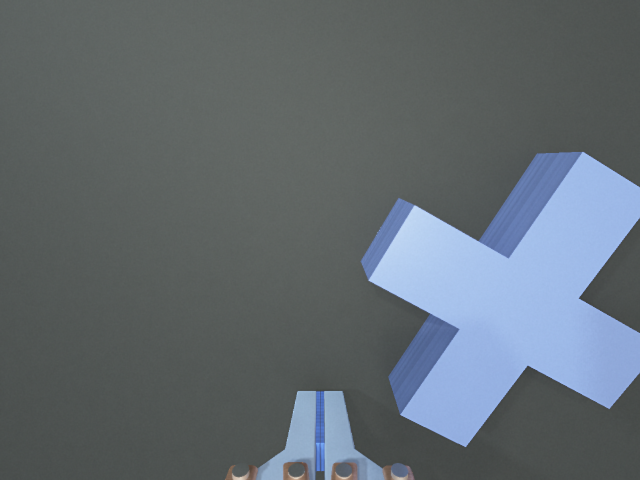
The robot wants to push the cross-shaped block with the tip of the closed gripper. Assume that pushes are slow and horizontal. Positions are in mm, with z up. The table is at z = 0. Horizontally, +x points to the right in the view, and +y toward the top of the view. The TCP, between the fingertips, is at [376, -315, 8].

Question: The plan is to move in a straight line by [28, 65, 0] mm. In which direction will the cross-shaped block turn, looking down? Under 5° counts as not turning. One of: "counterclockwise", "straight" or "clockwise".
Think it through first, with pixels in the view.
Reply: The push goes from [320, 403] to [403, 236].
In the view, it goes mostly up.
The center of mass is at [501, 300]. Projected to the push's height, it's at [497, 297].
The push's line passes left of the center of mass.
Pushing up, left of the center of mass, turns it clockwise.
Answer: clockwise

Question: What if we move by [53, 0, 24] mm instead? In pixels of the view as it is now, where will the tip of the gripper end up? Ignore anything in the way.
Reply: [488, 455]
